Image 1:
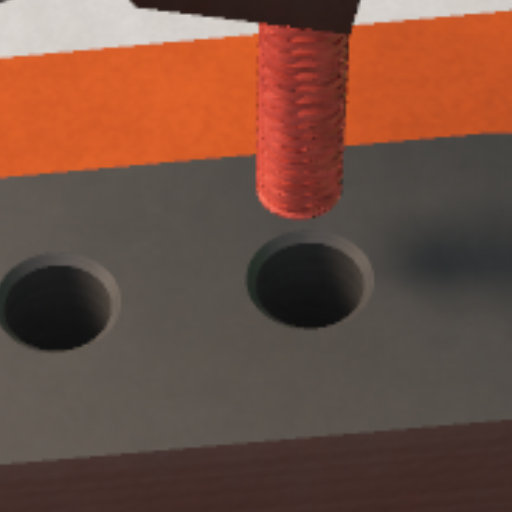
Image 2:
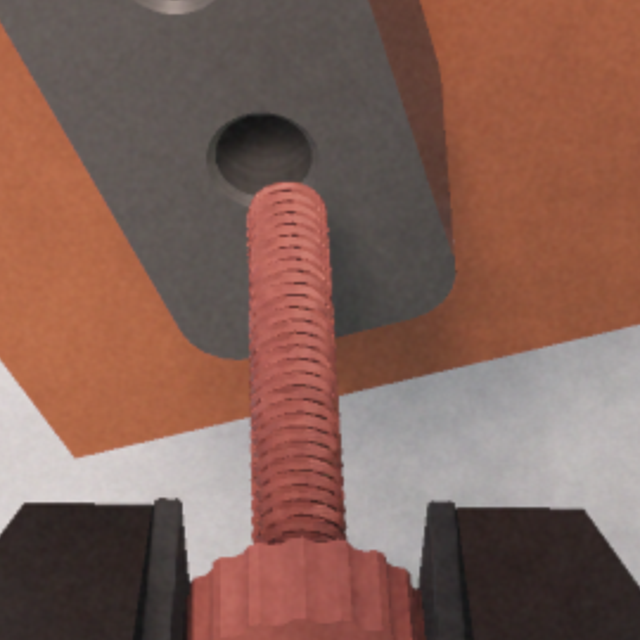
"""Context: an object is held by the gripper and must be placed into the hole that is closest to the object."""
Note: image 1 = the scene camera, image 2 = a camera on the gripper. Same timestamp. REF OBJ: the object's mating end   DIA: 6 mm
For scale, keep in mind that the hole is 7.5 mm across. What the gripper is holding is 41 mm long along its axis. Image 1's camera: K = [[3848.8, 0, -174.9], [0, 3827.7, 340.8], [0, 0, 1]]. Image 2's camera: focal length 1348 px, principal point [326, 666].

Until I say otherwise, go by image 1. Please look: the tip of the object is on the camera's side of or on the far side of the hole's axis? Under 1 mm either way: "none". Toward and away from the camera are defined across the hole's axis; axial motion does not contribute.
far side
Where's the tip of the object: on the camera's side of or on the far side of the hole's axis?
far side
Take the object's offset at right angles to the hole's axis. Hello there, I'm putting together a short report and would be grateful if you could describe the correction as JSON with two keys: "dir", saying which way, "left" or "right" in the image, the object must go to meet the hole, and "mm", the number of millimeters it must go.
{"dir": "right", "mm": 0.9}
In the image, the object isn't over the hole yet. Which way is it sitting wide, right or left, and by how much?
Left, 0.9 mm
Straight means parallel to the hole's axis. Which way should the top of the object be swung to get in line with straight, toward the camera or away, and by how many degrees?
Toward the camera, 2°
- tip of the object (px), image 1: [298, 189]
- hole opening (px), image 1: [309, 279]
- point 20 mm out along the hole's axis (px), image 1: [314, 95]
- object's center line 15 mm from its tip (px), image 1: [303, 39]
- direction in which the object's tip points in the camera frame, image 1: [0.07, 0.62, 0.78]
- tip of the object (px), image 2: [287, 212]
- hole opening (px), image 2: [263, 162]
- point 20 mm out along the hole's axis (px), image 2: [256, 350]
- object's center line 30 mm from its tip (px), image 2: [299, 539]
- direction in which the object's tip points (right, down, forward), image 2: [-0.04, -0.85, 0.53]
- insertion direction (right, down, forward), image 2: [0.00, -0.85, 0.53]
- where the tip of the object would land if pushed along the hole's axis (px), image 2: [288, 148]
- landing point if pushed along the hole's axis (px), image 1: [297, 254]
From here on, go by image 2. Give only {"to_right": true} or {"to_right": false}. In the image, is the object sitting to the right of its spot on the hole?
{"to_right": true}
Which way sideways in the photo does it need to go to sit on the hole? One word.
left
